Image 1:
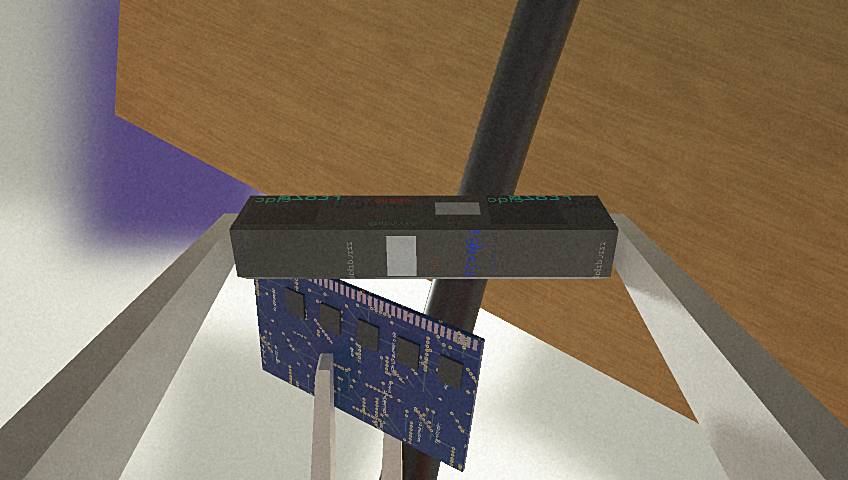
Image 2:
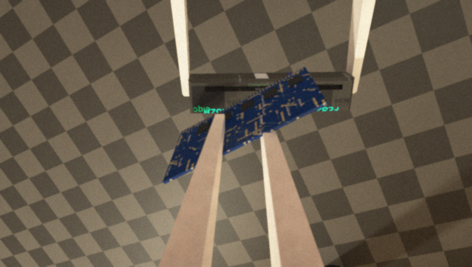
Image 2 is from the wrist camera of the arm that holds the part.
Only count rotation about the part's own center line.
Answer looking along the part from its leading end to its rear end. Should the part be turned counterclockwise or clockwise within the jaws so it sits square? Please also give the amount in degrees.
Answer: counterclockwise, 30 deg
